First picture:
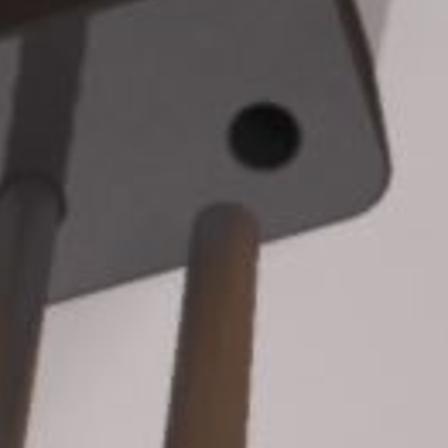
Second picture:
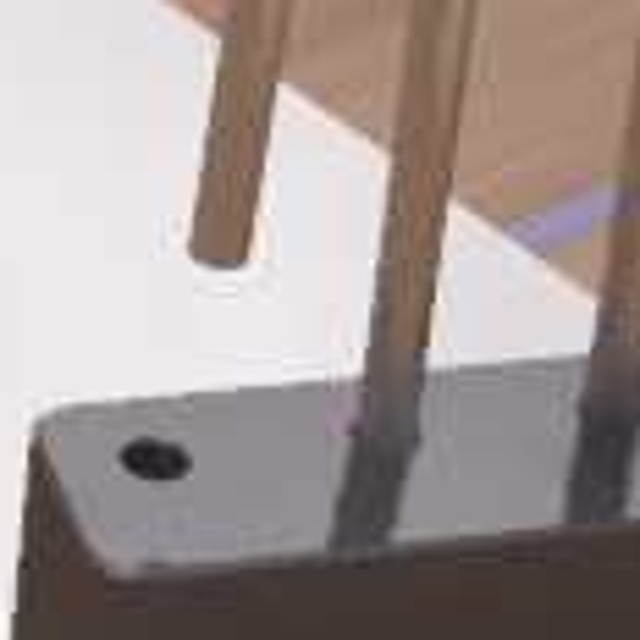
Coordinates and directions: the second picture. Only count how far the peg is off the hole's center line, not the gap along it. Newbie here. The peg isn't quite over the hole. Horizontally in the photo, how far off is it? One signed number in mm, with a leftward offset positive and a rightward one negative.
-3.2 mm
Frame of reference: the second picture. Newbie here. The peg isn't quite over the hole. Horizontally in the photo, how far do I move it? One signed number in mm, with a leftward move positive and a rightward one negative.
+3.2 mm
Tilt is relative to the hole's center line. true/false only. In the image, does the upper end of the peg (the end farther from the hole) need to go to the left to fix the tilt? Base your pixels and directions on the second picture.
true
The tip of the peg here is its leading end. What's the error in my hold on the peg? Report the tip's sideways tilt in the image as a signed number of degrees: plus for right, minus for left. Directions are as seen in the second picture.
-2.2°
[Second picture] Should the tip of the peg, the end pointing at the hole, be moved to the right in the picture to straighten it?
Yes
